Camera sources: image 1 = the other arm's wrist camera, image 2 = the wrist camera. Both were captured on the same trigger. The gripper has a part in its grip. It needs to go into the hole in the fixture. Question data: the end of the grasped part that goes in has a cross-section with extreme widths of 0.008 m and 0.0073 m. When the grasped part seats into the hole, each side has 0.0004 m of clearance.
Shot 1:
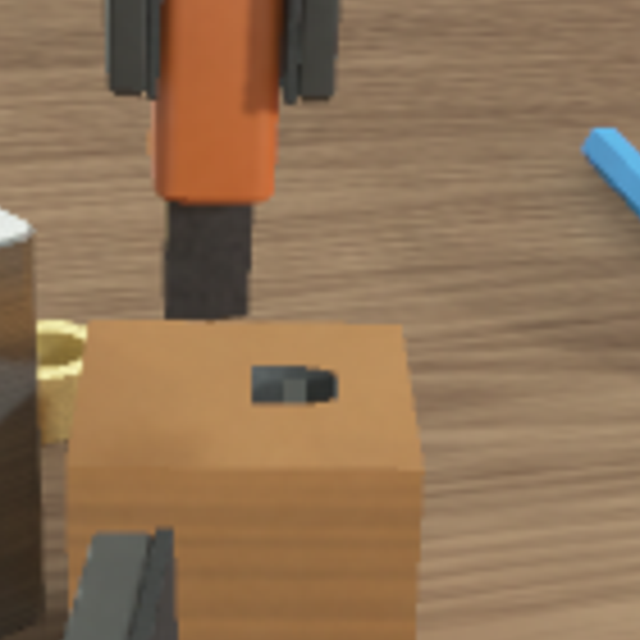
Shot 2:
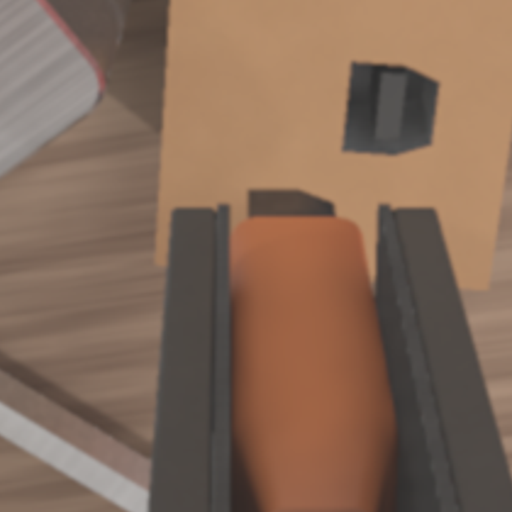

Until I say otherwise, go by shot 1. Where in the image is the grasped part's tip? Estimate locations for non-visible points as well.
(204, 304)
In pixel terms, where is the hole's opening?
(295, 385)
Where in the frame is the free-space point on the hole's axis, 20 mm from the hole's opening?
(300, 184)
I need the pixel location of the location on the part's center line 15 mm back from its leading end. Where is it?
(211, 143)
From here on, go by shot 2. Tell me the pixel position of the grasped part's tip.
(290, 231)
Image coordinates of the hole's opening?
(391, 110)
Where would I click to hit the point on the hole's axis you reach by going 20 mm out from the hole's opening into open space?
(406, 205)
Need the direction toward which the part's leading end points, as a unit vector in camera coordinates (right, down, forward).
[0.00, -0.37, 0.93]
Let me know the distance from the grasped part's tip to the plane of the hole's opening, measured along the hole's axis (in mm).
11.2 mm
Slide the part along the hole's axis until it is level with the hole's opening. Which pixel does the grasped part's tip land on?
(289, 177)
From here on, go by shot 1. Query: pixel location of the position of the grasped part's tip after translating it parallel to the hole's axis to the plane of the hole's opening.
(204, 417)
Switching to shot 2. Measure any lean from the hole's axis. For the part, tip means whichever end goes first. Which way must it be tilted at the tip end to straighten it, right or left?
right
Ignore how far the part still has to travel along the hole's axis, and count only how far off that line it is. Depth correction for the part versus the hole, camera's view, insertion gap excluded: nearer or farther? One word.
nearer
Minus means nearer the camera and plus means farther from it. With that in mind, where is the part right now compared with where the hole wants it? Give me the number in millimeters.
+5.8 mm
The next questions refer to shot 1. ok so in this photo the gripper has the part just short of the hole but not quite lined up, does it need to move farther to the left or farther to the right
farther to the right
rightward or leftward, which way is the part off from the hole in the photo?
leftward
